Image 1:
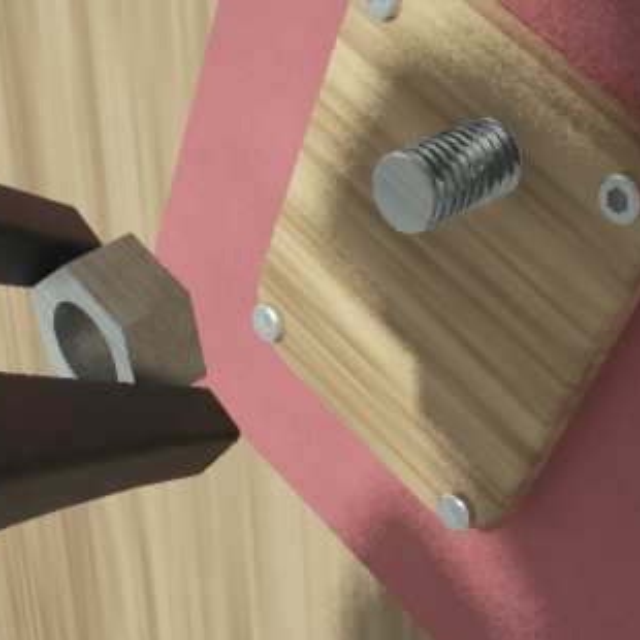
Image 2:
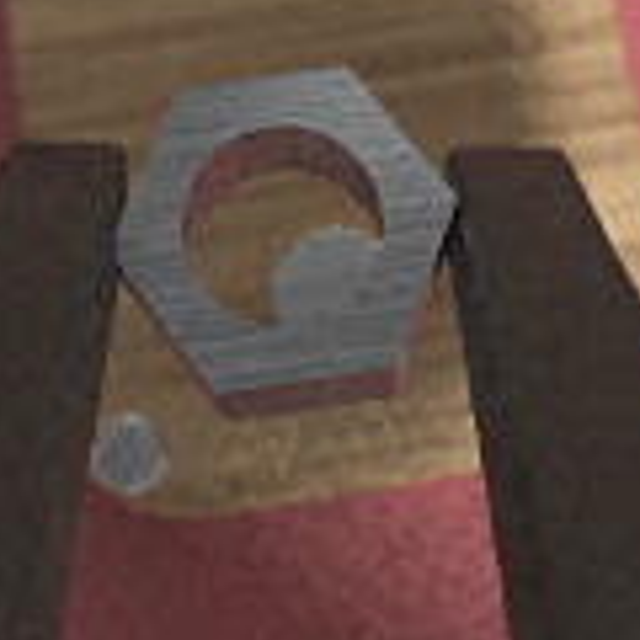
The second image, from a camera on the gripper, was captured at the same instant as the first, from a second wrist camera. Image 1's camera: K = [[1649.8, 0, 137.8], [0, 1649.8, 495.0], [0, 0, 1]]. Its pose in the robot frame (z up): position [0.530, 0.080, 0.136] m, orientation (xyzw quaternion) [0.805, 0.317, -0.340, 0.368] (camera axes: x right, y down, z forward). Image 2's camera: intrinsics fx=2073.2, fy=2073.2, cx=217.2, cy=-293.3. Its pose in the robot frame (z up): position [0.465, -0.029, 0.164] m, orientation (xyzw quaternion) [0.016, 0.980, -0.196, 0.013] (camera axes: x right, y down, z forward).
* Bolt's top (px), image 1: x=400, y=194
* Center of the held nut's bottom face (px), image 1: x=151, y=314
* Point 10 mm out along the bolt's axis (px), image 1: x=338, y=219
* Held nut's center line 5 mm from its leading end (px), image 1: x=112, y=335
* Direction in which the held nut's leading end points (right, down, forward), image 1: [0.78, -0.46, 0.42]
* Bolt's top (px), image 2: x=336, y=292
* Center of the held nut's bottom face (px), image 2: x=288, y=263
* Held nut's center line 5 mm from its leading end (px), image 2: x=285, y=240
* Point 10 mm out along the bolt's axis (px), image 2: x=339, y=275
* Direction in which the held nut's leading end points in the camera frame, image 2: [0.07, 0.48, 0.87]
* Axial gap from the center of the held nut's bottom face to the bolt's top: 0.0409 m
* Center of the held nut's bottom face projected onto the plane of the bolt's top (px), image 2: x=288, y=338
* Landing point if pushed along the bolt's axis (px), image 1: x=431, y=197
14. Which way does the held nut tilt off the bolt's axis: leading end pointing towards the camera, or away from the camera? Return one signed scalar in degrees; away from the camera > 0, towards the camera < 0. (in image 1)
-4.7
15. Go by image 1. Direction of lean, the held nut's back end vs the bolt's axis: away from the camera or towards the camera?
Away
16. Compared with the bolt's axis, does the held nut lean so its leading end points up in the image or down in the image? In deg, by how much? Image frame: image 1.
Up, 4.8 deg
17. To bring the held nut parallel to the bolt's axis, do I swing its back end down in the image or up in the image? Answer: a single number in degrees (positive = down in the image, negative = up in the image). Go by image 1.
-4.8
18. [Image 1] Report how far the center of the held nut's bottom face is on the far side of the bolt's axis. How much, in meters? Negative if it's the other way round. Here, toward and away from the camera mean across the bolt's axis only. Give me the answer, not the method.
-0.0045
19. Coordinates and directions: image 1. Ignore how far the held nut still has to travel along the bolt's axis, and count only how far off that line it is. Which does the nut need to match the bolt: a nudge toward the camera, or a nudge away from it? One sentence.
It needs a nudge away from the camera.
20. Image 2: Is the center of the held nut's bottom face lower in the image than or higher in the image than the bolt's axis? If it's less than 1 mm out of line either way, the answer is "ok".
Lower
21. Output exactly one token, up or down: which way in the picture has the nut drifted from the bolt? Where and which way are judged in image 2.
down
